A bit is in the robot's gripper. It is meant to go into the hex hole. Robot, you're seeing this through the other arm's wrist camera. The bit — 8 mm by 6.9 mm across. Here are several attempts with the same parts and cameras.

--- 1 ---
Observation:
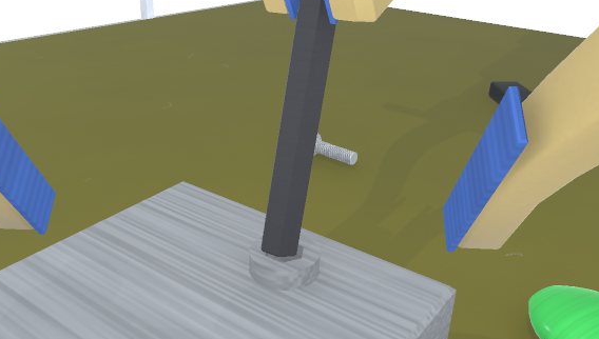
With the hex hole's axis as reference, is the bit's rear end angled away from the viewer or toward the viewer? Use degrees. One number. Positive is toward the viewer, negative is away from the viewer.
-13.4

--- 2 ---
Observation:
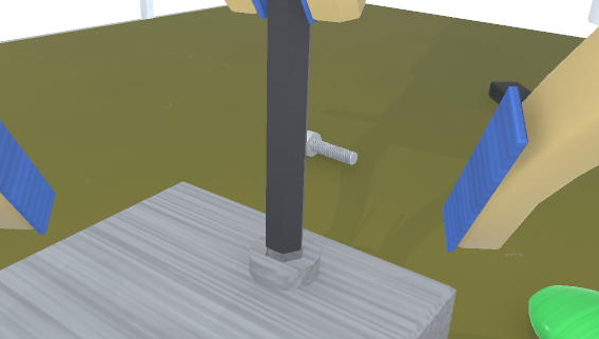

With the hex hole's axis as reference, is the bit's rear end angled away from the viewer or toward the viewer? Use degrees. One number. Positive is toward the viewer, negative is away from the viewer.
-0.3

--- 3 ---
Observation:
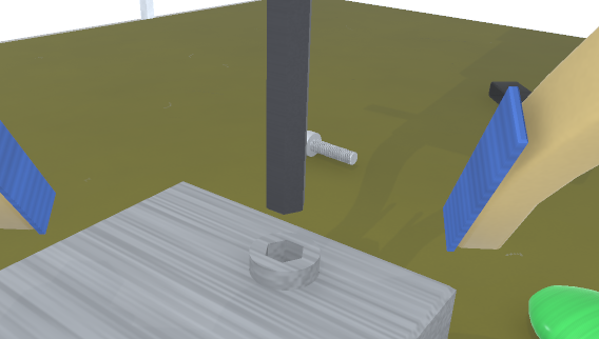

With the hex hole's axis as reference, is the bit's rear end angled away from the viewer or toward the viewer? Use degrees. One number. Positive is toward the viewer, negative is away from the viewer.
0.0

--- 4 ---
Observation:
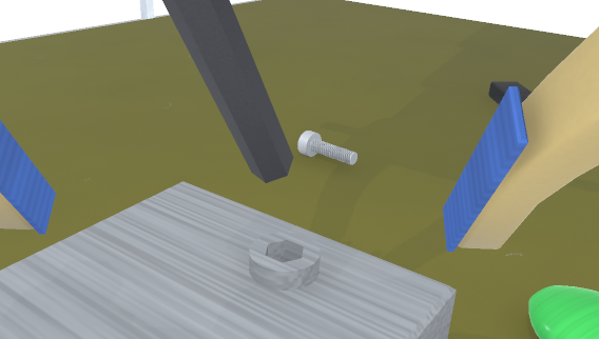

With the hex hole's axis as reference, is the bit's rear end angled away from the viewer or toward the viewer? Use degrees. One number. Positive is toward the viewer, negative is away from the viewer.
27.8

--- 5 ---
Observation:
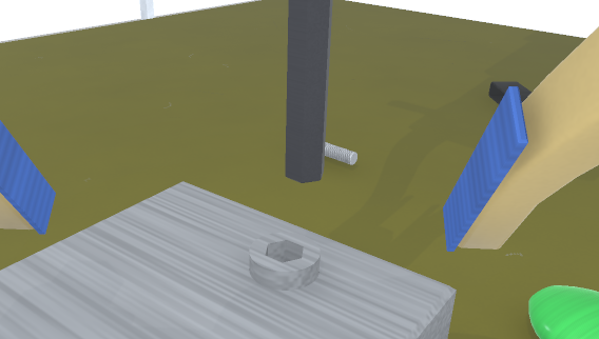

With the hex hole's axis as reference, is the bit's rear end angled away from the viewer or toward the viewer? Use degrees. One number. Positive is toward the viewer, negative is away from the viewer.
0.0

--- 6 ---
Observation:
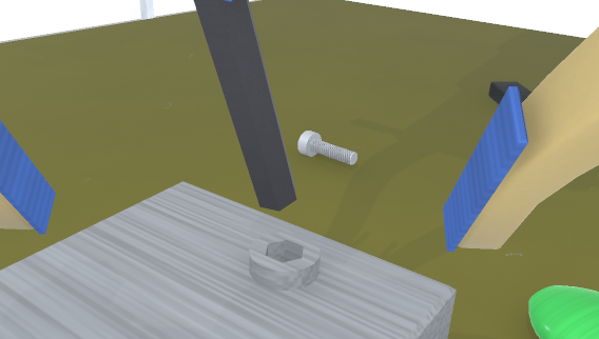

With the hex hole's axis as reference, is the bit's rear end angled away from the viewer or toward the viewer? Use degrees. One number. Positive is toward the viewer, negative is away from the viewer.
18.6

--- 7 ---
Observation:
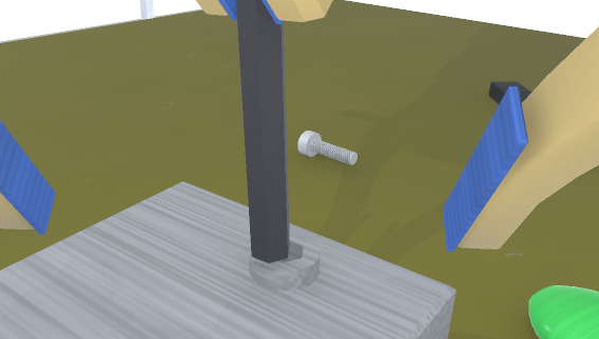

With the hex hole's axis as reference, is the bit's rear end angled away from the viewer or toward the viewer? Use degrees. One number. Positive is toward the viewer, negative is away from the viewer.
-1.7

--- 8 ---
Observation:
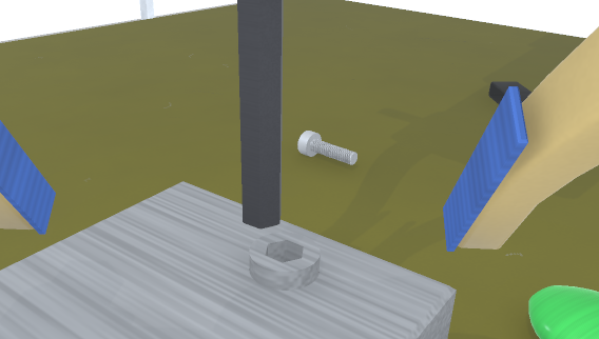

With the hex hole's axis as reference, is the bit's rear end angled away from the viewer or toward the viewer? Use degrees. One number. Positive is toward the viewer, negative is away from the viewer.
0.1
